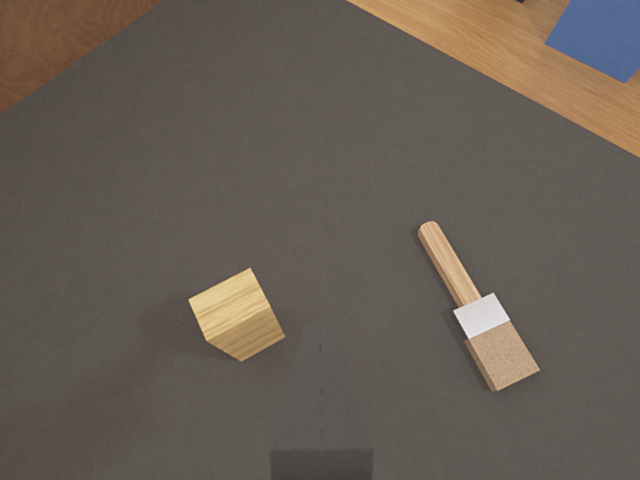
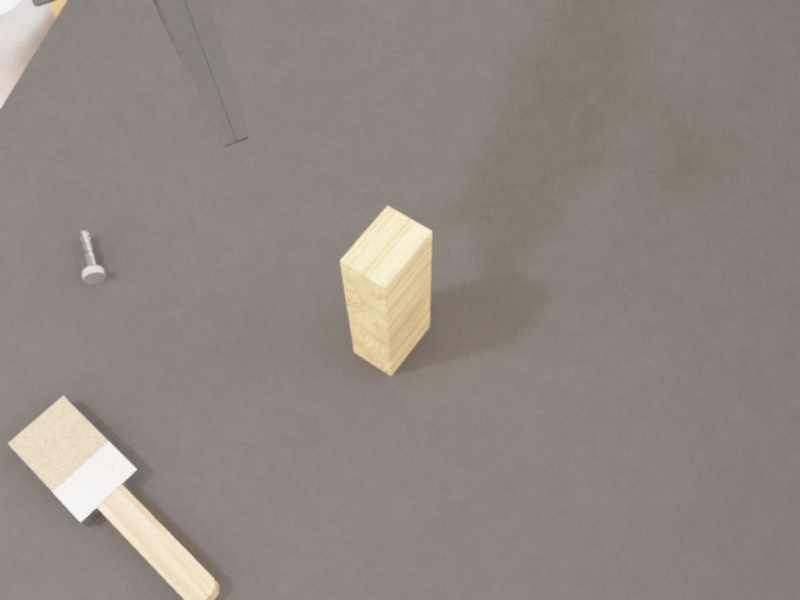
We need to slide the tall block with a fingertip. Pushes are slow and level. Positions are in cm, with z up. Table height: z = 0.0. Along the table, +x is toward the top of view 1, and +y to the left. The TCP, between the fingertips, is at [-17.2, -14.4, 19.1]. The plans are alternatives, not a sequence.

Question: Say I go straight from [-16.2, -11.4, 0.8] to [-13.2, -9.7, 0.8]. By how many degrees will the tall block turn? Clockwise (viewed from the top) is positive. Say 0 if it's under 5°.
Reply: -36

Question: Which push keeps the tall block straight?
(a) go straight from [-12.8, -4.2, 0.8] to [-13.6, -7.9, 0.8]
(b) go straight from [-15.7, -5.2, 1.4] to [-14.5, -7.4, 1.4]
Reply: (b)

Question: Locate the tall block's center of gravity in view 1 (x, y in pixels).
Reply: [245, 321]

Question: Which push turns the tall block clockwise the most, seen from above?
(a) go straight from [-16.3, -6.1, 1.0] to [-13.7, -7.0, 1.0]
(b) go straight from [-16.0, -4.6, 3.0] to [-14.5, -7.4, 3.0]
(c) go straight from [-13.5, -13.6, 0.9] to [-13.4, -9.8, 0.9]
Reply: (a)
